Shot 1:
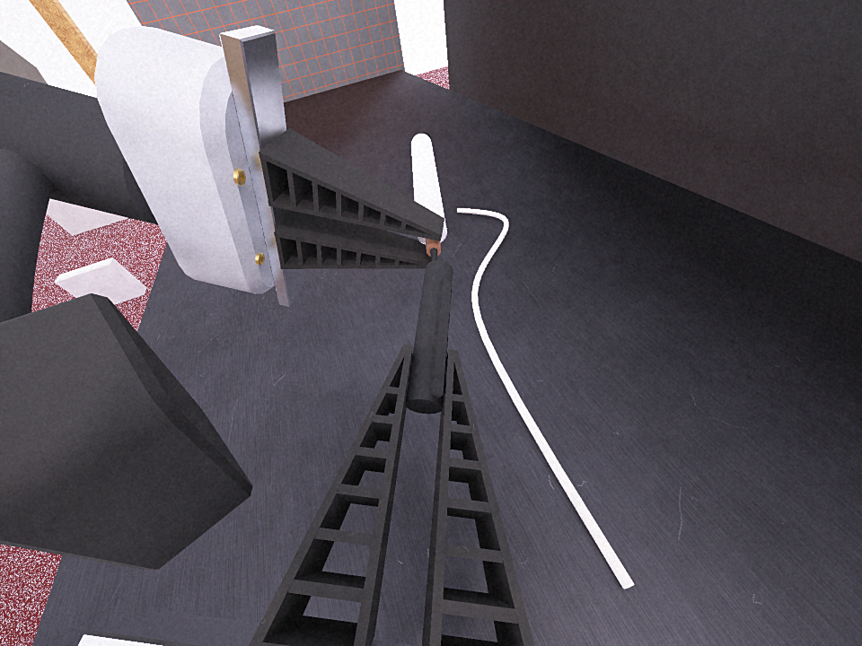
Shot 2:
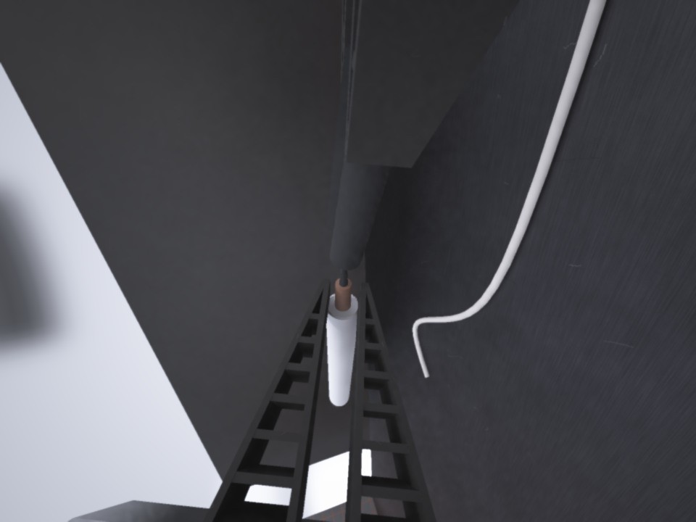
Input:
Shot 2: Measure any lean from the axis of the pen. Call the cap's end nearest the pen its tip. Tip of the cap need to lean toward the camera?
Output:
Yes

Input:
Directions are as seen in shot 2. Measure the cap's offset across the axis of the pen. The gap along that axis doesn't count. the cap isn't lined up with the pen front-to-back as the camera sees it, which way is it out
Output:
back, away from the camera

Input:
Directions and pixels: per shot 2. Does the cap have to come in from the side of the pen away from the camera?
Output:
Yes

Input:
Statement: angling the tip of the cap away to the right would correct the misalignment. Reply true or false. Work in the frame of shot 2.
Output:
true

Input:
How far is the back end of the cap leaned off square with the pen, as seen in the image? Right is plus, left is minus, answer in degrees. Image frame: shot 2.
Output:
7°
